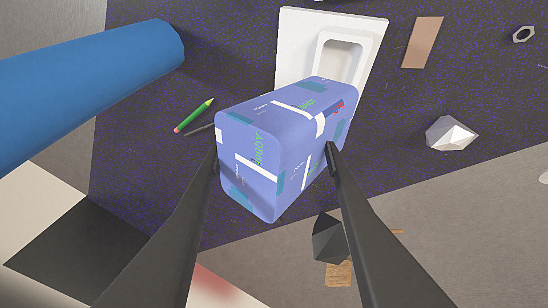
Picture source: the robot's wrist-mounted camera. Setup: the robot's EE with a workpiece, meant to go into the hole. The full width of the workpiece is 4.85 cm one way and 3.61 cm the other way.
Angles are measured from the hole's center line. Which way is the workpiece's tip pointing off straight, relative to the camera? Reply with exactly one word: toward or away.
away

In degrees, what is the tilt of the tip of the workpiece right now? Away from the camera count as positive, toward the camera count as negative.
+6°

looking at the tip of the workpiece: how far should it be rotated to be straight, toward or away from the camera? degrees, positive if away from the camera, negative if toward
-6°

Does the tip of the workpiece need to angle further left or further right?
Further left

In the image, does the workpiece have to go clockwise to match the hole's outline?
Yes.

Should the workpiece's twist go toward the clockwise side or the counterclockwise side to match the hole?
clockwise
